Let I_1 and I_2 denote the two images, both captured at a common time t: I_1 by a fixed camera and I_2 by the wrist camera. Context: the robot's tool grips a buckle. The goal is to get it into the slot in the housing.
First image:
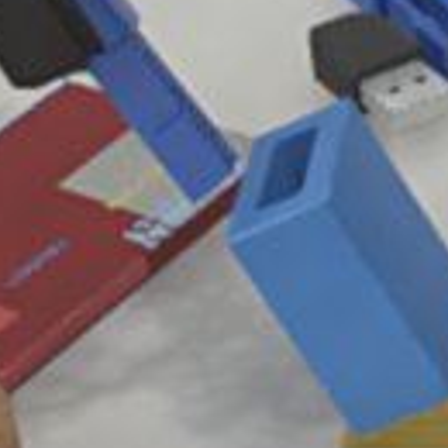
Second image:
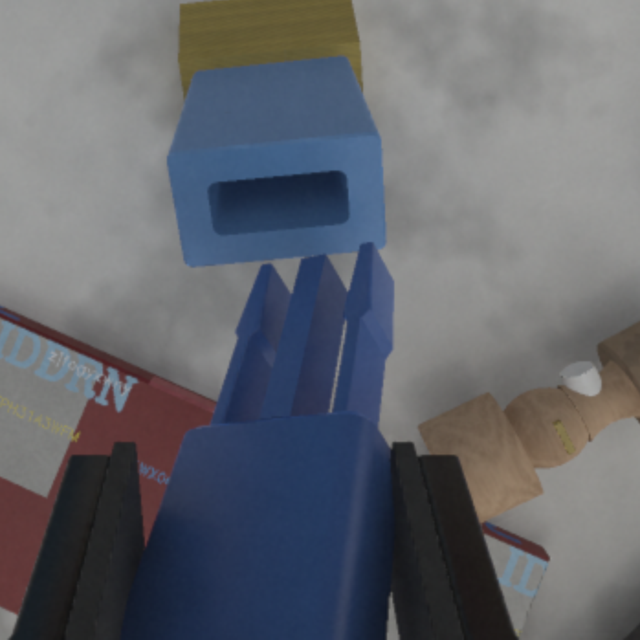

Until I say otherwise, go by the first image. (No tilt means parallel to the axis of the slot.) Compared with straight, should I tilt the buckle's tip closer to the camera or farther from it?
Farther from the camera.
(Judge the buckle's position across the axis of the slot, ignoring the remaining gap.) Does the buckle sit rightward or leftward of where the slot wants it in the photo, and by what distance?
Leftward, 9.7 mm
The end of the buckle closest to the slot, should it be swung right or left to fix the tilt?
It should be swung left.
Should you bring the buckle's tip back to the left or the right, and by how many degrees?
The left, 4.6°
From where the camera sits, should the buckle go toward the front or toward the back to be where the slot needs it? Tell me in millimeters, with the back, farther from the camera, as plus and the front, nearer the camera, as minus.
+1.1 mm
